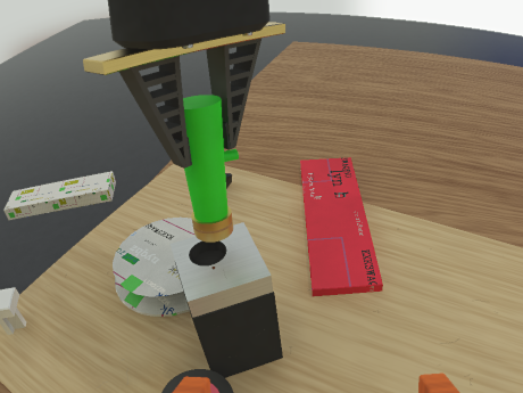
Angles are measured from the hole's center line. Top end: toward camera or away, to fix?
toward

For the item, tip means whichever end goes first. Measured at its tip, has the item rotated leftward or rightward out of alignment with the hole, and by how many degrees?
Leftward, 2.7°

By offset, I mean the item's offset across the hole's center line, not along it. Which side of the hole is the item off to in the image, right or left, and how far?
Right, 6.5 mm

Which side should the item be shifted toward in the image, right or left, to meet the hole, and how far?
Left, 6.5 mm

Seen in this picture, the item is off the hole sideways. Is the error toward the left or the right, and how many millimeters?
Toward the right, 6.5 mm
